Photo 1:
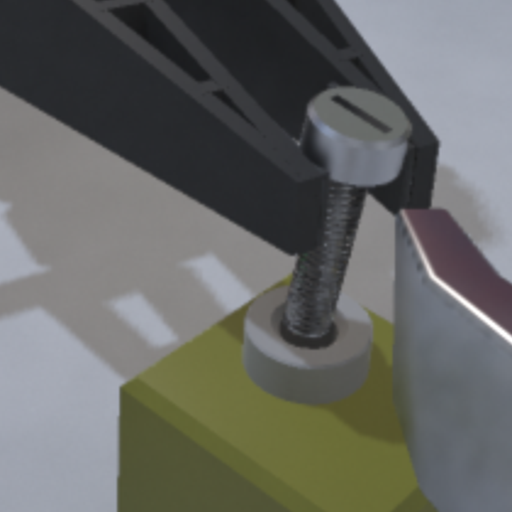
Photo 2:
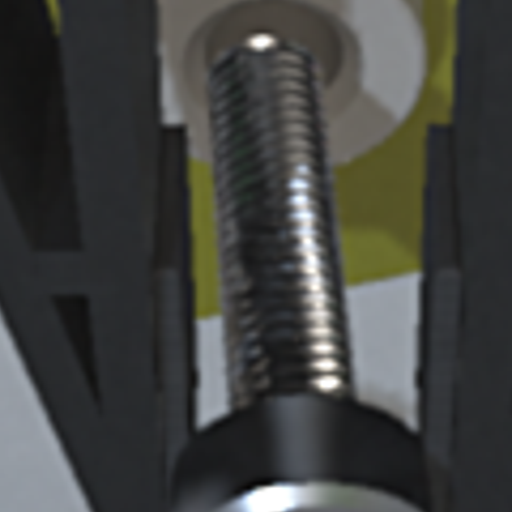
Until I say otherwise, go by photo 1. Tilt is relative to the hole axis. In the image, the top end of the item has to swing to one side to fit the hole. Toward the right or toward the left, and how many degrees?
Toward the left, 7.1°

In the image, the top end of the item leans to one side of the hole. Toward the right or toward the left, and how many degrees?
Toward the right, 7.1°

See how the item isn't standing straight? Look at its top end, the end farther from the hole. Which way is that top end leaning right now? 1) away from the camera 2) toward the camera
2

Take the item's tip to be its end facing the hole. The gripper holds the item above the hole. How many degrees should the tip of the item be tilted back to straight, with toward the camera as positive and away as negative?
+2.3°

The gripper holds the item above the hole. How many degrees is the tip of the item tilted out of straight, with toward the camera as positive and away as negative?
-2.3°
